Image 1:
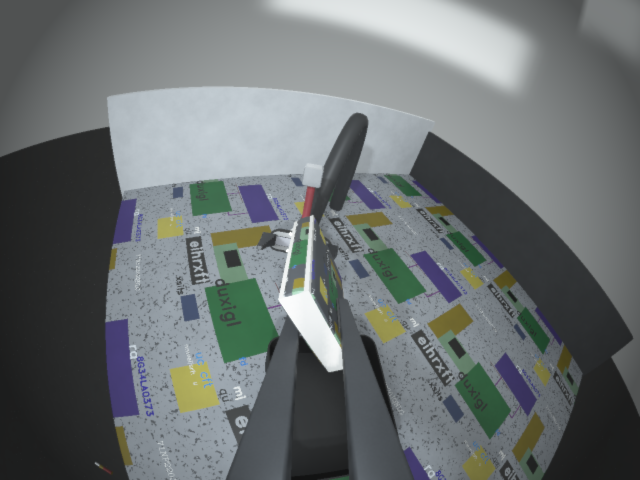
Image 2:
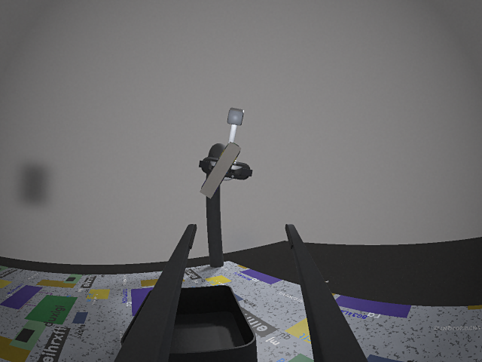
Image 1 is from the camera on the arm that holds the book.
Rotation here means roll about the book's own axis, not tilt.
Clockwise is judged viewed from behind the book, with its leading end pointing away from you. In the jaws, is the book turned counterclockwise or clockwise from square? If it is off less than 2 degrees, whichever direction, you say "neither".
Counterclockwise
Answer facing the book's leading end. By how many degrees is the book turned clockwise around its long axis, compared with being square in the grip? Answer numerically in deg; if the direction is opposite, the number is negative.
21
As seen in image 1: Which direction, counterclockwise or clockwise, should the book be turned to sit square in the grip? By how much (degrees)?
Clockwise, 21 degrees
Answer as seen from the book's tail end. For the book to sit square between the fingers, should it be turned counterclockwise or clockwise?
Clockwise
